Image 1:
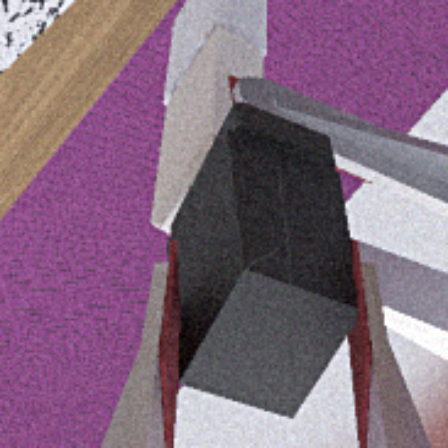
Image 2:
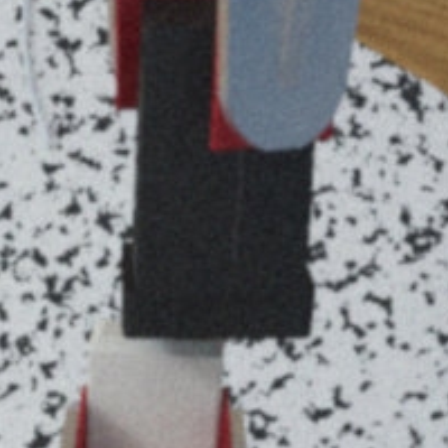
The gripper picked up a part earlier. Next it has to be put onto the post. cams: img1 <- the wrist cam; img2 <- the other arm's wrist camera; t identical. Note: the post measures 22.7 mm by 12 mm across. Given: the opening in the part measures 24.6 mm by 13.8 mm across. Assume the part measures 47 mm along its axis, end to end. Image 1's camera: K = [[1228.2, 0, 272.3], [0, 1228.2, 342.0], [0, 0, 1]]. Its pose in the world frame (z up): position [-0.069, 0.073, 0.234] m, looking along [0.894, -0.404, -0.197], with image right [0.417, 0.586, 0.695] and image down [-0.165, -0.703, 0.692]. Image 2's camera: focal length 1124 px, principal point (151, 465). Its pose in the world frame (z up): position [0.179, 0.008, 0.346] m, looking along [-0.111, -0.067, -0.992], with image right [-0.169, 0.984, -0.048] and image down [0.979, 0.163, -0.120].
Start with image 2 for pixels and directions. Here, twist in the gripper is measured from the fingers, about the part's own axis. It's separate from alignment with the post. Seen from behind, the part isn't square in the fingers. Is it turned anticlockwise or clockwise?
clockwise

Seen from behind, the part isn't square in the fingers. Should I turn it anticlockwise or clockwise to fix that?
anticlockwise

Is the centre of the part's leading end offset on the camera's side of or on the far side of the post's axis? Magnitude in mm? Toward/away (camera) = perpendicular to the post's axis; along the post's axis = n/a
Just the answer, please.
Camera's side, 4 mm

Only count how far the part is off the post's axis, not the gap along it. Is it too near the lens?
Yes

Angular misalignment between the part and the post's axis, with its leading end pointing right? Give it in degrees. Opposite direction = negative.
0

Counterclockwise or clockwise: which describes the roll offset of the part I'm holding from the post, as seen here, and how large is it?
Counterclockwise, 7°.

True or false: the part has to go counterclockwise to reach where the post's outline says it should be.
False.

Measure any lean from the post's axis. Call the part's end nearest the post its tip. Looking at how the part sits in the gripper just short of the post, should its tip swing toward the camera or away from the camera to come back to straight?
Its tip should swing 5° toward the camera.

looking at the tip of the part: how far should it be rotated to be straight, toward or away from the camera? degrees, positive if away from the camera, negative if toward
-5°
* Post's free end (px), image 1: (206, 199)
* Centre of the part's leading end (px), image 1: (248, 184)
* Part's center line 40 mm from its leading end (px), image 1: (266, 321)
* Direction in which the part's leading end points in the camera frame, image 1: [-0.09, -0.63, 0.77]
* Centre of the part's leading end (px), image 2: (212, 313)
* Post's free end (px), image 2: (157, 330)
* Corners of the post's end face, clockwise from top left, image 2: (101, 316), (218, 323), (217, 344), (94, 337)
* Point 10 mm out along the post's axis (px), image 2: (159, 272)
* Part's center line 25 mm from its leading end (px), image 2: (220, 162)
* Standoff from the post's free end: 5 mm
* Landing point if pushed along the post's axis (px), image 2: (211, 341)
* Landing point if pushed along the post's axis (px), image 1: (248, 171)

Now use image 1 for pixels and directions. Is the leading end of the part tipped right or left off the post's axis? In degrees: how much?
Left, 5°

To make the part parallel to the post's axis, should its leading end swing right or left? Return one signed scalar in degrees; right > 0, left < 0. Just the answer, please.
+5

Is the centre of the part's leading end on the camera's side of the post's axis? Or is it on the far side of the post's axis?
Camera's side

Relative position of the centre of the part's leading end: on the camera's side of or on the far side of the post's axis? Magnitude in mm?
Camera's side, 6 mm
